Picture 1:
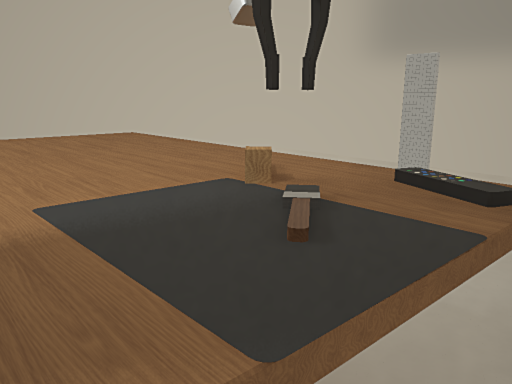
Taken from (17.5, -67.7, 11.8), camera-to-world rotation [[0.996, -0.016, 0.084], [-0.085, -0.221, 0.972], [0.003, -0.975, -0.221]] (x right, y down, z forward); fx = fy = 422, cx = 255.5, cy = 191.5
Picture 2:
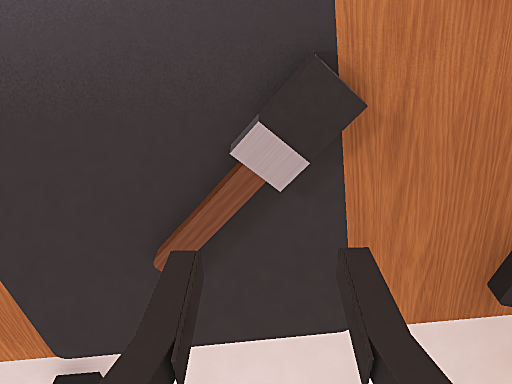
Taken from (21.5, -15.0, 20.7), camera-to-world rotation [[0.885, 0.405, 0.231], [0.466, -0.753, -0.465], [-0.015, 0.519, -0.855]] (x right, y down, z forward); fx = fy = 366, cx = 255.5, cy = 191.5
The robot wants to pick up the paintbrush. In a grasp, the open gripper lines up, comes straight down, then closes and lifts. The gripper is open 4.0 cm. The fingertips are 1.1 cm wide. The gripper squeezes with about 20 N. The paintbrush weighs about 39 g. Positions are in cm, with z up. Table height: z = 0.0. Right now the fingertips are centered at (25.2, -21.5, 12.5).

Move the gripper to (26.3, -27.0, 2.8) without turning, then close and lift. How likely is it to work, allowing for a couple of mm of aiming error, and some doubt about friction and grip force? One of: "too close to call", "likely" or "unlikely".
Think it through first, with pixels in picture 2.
Open fingertips: (205, 221) and (272, 220)
Their height above the table: 2.8 cm
Way in: clear.
Between the pads: nothing. They close 1.6 cm short of it.
Answer: unlikely

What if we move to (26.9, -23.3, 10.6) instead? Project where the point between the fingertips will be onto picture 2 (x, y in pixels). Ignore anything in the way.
(284, 275)

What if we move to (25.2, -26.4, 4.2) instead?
(223, 219)
